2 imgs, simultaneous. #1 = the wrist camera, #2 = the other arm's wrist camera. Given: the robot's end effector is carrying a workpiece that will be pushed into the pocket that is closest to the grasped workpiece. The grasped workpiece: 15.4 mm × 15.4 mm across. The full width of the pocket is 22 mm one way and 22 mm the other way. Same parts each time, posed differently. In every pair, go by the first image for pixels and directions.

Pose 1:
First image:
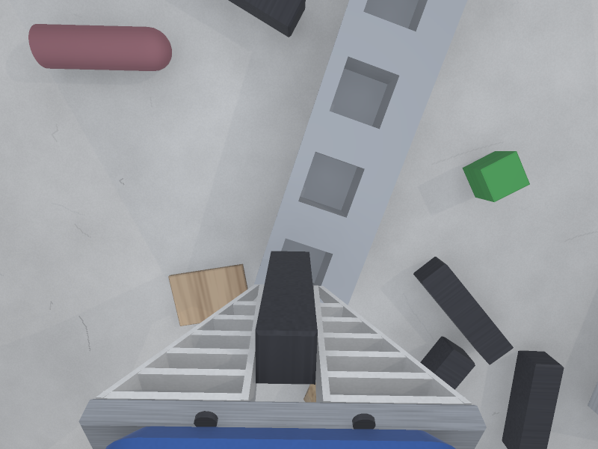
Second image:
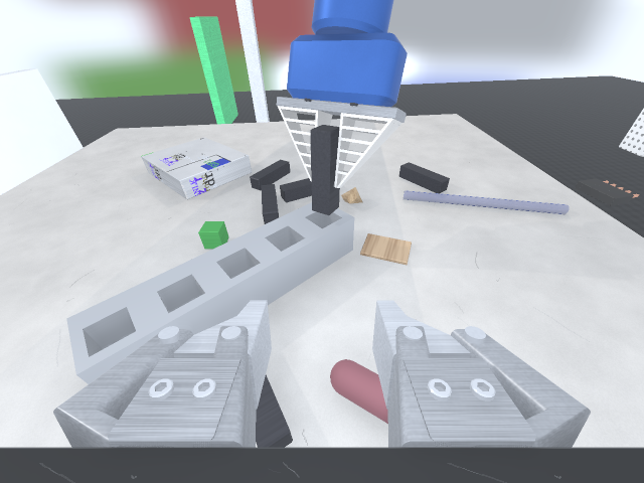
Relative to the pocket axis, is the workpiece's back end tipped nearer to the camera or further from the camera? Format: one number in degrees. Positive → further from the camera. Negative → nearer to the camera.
4

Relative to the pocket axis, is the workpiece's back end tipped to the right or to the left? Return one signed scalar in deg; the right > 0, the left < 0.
0

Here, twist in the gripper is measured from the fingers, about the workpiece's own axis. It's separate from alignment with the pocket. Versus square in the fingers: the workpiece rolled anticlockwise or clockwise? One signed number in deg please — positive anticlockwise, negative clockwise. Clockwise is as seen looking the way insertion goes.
0

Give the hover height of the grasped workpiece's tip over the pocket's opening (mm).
11.5 mm

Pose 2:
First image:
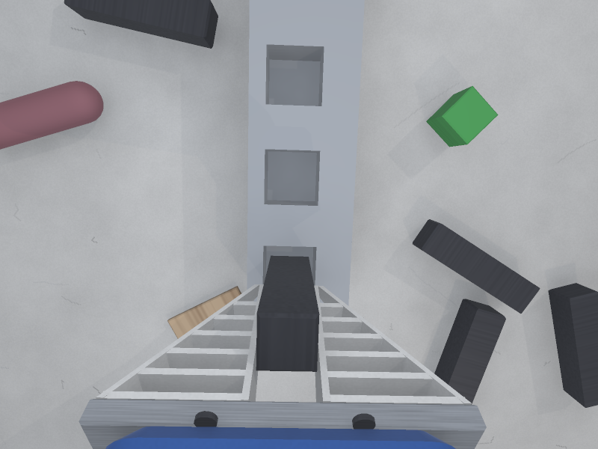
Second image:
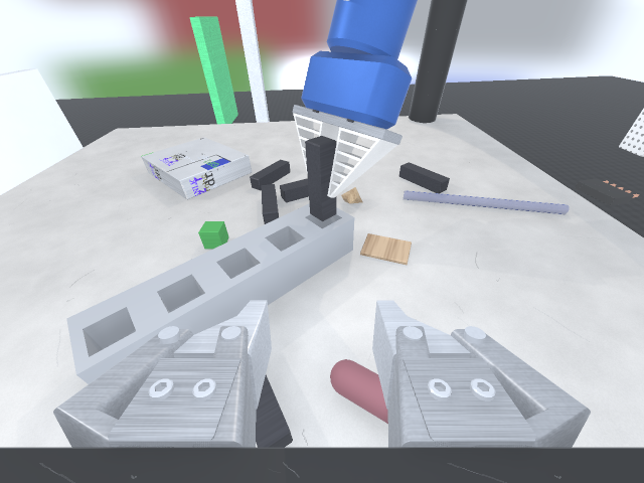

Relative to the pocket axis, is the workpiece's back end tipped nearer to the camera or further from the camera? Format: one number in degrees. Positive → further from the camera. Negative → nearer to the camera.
0

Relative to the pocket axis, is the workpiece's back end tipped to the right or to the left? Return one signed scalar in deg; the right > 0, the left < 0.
0

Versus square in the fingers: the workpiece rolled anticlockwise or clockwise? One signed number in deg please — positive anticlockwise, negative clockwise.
0

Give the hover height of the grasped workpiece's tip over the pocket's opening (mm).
2.7 mm

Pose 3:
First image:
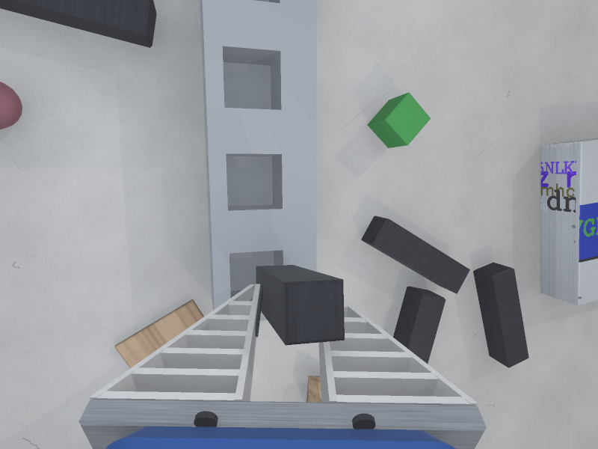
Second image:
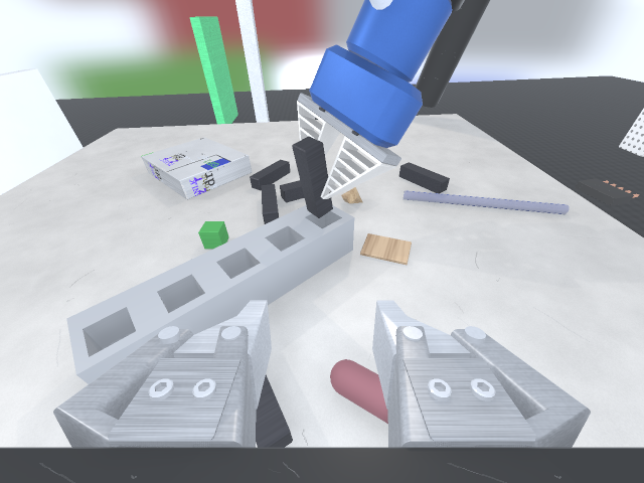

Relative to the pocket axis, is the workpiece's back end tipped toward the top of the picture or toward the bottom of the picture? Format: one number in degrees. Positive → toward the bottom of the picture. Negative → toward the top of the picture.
-10

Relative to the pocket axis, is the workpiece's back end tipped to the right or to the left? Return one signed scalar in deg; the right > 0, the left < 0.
-2

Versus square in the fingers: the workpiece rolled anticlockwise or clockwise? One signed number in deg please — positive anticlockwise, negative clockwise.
3

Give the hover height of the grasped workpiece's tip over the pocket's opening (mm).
2.7 mm
